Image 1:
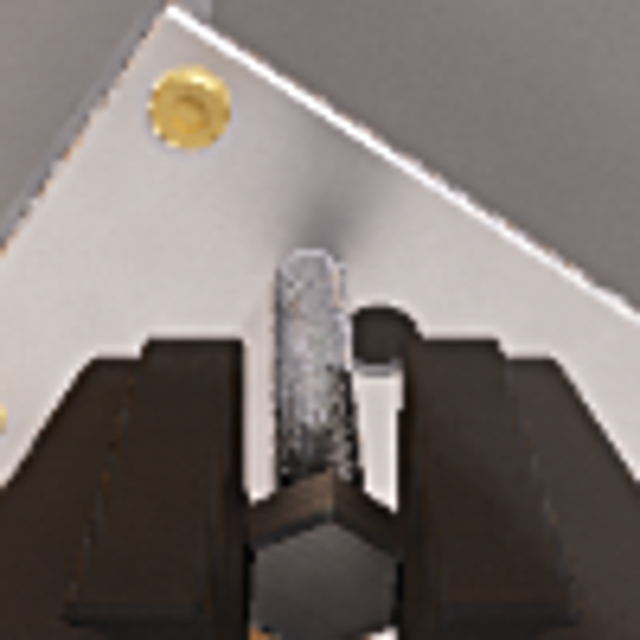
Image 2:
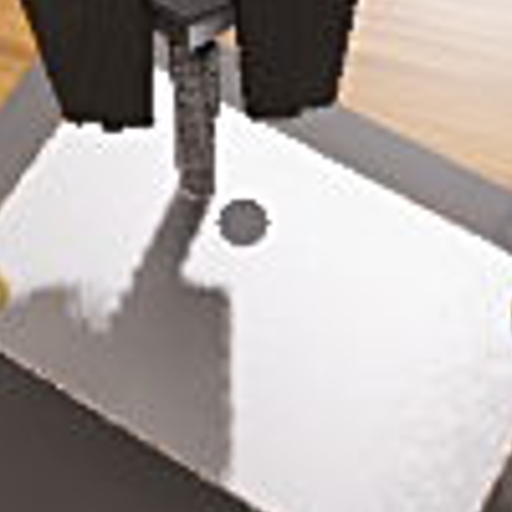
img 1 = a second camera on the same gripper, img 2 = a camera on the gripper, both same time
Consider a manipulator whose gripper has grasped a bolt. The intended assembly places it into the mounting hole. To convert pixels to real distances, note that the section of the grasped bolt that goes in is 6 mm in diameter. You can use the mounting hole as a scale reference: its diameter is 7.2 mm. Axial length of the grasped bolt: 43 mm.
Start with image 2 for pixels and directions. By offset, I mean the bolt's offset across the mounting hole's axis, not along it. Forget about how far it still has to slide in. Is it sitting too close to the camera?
No

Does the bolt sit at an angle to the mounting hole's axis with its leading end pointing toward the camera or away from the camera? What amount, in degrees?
Toward, 5.5 deg

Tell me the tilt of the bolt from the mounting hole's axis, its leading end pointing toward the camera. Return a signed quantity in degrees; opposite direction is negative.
5.5
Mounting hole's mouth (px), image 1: (378, 341)
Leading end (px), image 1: (310, 281)
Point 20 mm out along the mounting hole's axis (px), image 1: (386, 486)
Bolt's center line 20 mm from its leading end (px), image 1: (315, 398)
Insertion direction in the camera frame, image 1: [0.00, -0.57, 0.82]
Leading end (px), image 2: (198, 183)
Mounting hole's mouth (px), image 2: (243, 222)
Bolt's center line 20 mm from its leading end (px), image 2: (195, 102)
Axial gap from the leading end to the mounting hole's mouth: 0.4 mm
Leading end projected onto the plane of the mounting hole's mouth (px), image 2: (198, 185)
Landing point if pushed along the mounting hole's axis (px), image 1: (310, 278)
